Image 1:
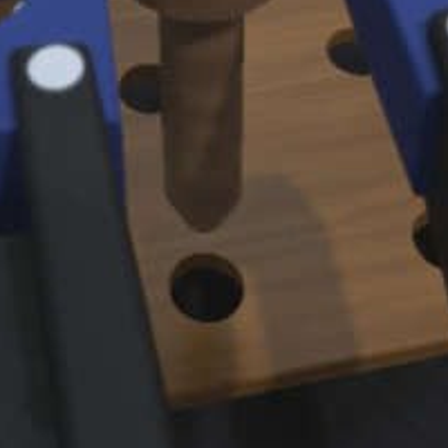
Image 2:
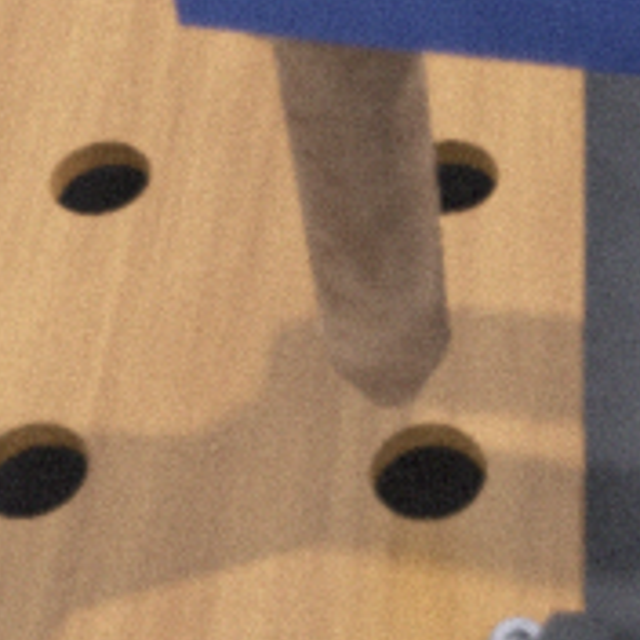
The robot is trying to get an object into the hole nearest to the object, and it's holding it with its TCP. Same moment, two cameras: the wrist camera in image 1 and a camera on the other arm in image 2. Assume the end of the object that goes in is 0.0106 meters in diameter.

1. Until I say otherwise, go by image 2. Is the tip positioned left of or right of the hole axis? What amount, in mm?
2.1 mm left

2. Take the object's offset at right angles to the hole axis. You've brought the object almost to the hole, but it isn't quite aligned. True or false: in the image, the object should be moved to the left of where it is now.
False

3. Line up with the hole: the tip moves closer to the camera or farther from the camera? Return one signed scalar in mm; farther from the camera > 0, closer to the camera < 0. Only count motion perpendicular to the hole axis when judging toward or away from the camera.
-0.6

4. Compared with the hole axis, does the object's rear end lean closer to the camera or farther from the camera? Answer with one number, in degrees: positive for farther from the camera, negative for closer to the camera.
0.0

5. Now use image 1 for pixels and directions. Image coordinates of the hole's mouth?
[206, 286]

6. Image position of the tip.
[203, 216]

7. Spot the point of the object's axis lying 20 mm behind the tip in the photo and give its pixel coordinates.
[202, 118]

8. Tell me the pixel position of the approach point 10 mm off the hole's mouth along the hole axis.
[205, 243]

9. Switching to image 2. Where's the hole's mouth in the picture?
[428, 471]

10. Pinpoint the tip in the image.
[393, 383]

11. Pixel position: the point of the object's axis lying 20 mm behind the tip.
[372, 228]

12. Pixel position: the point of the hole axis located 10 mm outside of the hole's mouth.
[420, 405]

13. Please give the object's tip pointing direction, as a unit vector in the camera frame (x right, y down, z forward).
[0.04, 0.66, 0.75]

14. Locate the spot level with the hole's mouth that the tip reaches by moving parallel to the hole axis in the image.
[404, 469]

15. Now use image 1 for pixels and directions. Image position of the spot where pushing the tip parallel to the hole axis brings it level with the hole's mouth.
[203, 272]
